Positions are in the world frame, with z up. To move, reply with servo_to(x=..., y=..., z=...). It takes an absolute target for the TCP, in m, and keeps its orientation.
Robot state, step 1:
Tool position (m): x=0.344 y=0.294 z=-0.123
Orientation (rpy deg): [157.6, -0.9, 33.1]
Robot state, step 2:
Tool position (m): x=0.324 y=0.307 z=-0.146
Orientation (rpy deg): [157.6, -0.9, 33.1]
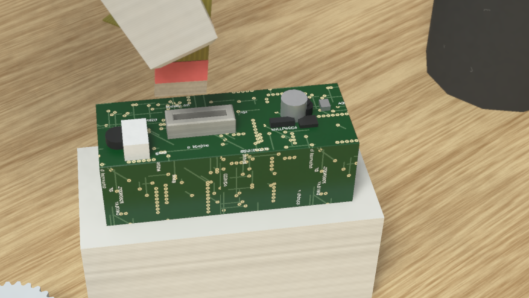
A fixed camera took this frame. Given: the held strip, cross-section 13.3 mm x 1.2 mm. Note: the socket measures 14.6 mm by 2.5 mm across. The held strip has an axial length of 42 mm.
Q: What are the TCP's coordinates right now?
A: x=0.324 y=0.307 z=-0.146

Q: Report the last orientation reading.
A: [157.6, -0.9, 33.1]

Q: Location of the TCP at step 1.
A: x=0.344 y=0.294 z=-0.123
